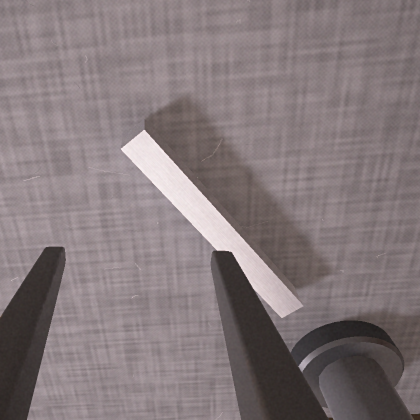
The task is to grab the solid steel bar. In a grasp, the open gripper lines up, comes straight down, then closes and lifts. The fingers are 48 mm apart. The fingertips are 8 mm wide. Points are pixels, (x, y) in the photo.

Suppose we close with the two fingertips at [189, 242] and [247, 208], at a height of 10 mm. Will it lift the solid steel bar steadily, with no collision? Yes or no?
Yes
